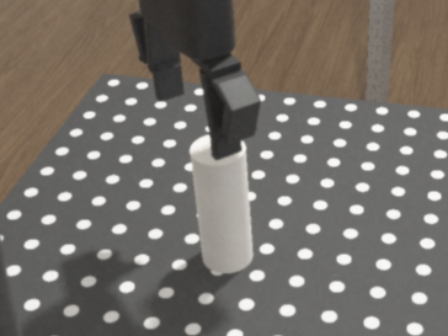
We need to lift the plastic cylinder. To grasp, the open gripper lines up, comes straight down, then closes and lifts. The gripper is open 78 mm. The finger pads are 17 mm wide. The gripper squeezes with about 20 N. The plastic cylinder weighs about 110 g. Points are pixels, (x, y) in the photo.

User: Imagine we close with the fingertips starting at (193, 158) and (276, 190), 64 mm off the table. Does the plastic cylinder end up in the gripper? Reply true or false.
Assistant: false
